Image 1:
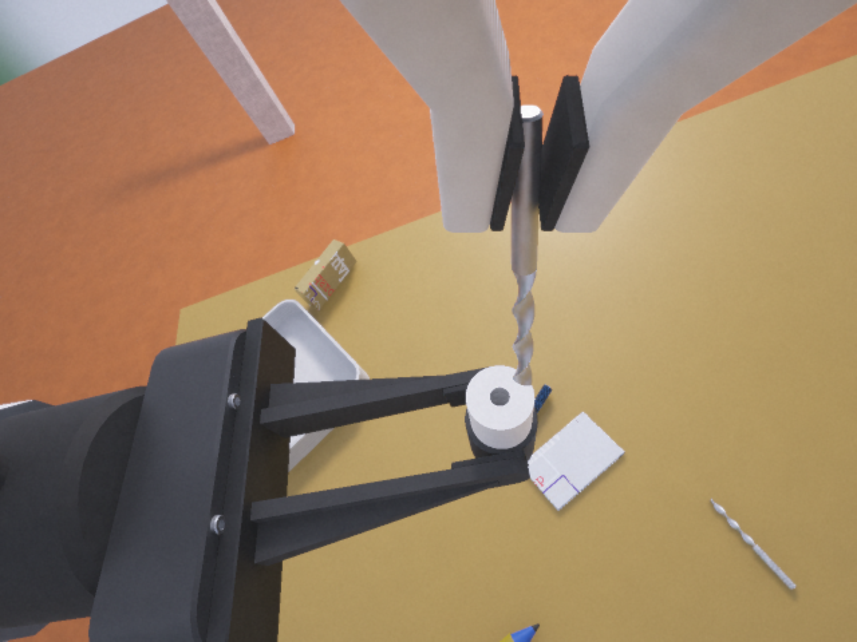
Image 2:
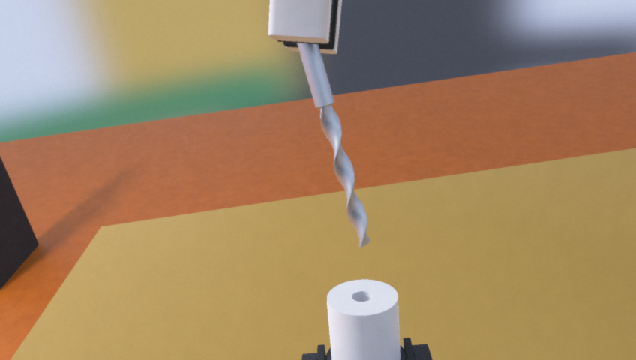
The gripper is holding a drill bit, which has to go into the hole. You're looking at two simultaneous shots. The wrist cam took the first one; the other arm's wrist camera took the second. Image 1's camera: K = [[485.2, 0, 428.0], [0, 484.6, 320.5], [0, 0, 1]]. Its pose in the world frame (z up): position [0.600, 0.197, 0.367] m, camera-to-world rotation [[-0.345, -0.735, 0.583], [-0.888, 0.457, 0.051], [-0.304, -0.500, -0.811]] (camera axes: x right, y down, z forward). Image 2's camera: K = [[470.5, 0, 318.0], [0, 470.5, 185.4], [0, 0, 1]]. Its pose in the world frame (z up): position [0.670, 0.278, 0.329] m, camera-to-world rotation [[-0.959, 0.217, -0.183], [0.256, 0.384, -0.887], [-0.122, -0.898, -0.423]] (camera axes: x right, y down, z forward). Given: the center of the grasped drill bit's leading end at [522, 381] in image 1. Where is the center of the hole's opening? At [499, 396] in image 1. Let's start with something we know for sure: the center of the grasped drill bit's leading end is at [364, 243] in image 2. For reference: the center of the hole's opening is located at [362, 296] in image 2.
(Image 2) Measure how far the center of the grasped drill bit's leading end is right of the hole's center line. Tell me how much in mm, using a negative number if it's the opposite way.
1
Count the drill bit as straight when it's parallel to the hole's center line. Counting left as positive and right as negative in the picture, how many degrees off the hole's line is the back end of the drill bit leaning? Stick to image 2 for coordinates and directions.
11.8°
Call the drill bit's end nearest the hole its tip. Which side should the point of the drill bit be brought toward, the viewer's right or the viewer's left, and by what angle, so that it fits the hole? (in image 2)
The viewer's left, 11.8°
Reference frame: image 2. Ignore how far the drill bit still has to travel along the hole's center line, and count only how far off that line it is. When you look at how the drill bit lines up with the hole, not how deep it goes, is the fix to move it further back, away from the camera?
No
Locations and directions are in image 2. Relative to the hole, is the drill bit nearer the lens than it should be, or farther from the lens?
Farther
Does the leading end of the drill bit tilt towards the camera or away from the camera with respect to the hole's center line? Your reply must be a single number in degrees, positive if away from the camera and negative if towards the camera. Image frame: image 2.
-1.3
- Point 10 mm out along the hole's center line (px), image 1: [498, 379]
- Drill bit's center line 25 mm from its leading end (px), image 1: [523, 298]
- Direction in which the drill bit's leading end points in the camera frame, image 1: [0.13, 0.67, 0.73]
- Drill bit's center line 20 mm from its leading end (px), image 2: [341, 160]
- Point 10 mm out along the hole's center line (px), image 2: [359, 255]
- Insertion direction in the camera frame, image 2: [0.08, 0.96, 0.27]
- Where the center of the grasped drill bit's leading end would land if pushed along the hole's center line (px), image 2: [367, 285]
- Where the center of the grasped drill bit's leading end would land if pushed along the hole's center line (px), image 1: [521, 399]
